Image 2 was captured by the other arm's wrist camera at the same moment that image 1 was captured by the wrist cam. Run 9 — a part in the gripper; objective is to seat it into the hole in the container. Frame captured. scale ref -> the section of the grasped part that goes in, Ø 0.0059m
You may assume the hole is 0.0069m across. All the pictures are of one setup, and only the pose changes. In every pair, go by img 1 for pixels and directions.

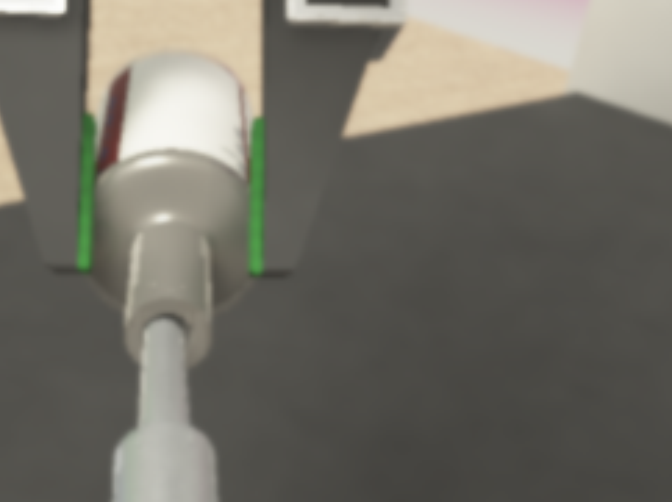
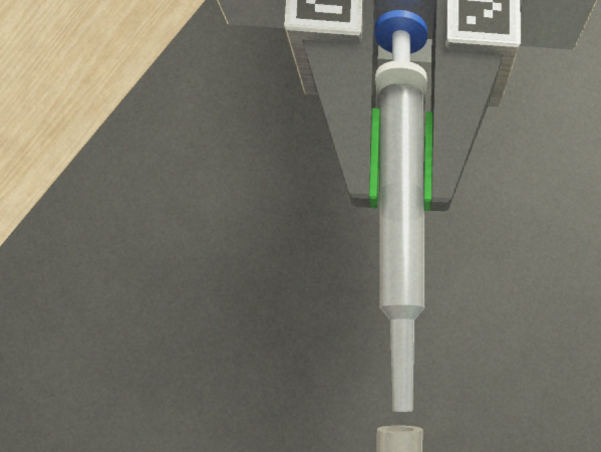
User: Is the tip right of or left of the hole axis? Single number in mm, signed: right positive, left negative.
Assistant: -0.6

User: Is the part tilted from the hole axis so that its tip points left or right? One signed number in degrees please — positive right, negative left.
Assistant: -2

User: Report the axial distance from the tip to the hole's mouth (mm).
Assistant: 5.0 mm

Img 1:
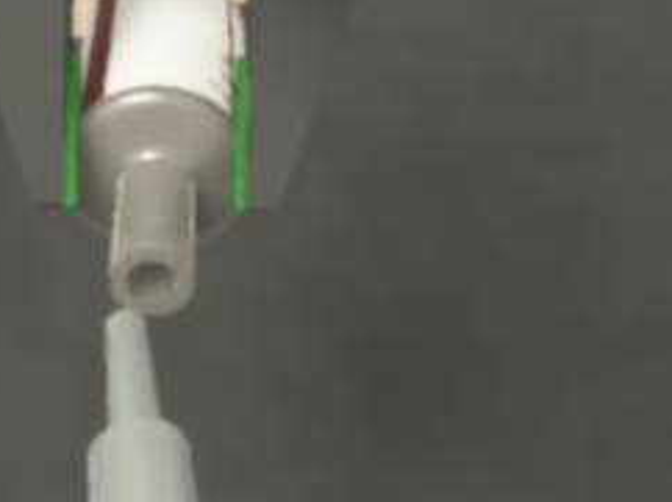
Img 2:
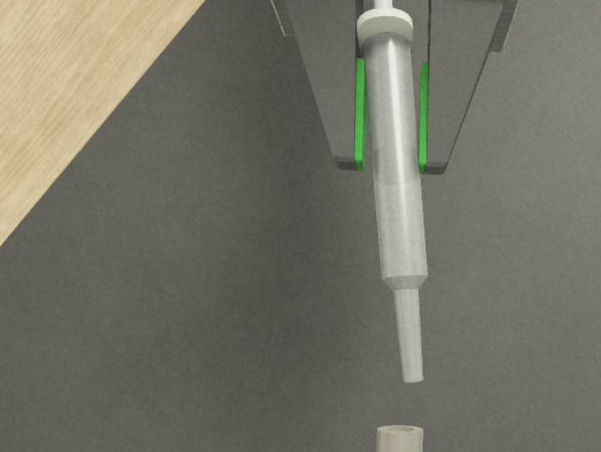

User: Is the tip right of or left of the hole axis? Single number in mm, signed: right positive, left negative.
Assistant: -3.0

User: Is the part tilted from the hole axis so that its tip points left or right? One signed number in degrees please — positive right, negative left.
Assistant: -6

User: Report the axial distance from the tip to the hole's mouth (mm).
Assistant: 12.3 mm

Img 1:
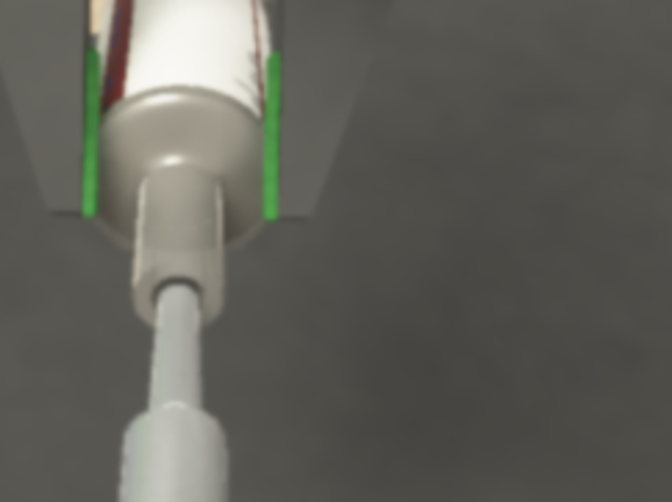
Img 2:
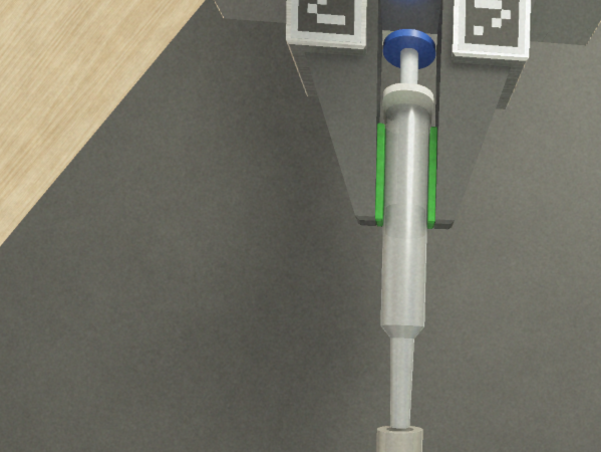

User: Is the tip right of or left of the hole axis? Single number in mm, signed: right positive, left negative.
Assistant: 0.0

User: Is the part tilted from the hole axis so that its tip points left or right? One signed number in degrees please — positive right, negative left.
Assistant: 0

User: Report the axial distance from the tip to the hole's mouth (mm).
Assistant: 0.6 mm

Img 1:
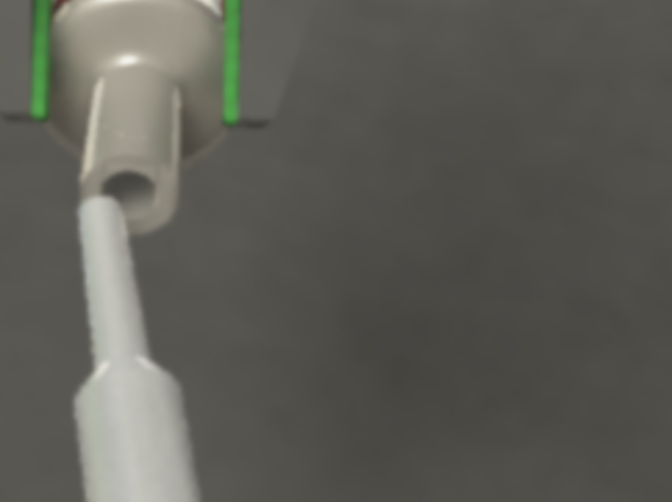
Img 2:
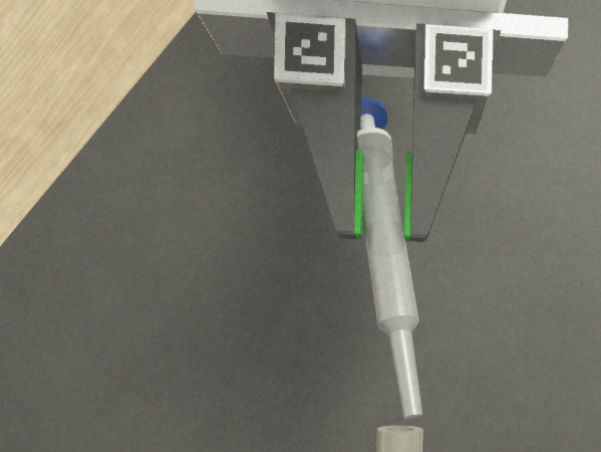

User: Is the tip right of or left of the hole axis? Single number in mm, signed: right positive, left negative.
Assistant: -3.2

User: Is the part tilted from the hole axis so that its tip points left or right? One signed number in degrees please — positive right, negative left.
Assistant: -11

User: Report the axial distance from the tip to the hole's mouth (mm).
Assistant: 3.3 mm
